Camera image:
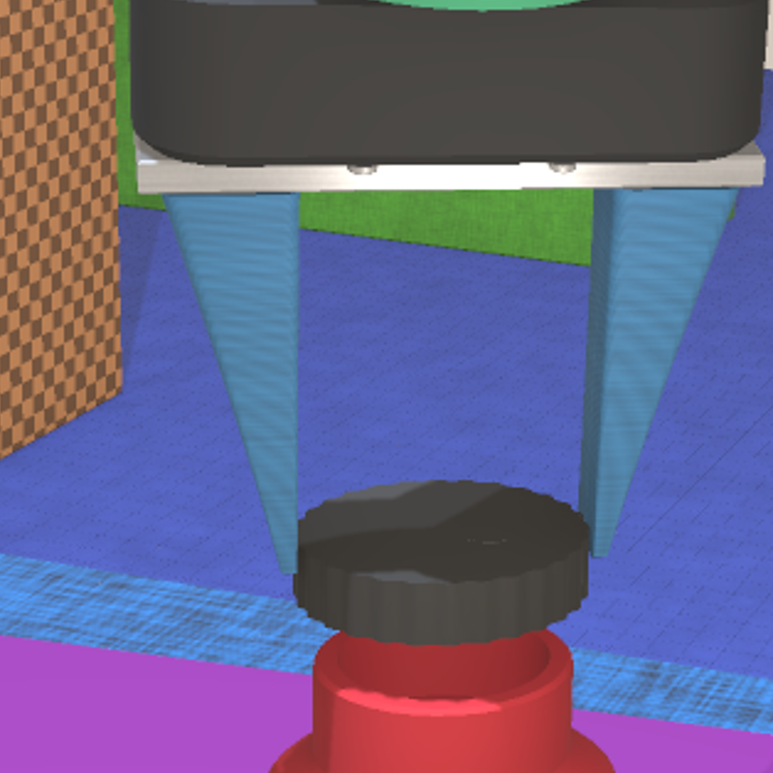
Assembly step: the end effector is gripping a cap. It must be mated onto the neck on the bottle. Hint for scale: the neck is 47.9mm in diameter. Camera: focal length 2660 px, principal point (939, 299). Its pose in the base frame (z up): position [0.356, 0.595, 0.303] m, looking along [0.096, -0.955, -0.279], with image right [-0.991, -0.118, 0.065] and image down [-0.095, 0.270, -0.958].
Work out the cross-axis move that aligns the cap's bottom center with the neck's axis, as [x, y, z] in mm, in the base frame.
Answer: [-2.1, 5.2, 0.0]
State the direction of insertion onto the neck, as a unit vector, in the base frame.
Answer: [0.00, 0.00, -1.00]
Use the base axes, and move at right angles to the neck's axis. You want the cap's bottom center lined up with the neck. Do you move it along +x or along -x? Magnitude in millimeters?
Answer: 2.1 mm -x
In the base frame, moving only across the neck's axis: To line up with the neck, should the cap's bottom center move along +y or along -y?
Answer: +y
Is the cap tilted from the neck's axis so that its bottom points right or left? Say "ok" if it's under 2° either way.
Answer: ok
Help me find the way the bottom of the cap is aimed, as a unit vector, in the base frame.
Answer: [-0.01, 0.01, -1.00]
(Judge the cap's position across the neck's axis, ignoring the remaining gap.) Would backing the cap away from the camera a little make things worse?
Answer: Yes
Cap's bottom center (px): (442, 588)
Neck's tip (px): (444, 655)
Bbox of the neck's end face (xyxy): [319, 607, 567, 708]
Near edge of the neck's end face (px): (443, 708)
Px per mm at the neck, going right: 5.4
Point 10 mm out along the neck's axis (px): (445, 606)
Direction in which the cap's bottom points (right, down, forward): [-0.06, 0.96, 0.27]
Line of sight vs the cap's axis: 68°
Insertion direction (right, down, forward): [-0.06, 0.96, 0.28]
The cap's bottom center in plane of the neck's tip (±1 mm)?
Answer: No
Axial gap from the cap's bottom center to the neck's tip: 11.2 mm
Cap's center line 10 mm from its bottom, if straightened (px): (443, 539)
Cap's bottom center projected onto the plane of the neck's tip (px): (441, 643)
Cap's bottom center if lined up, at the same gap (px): (445, 600)
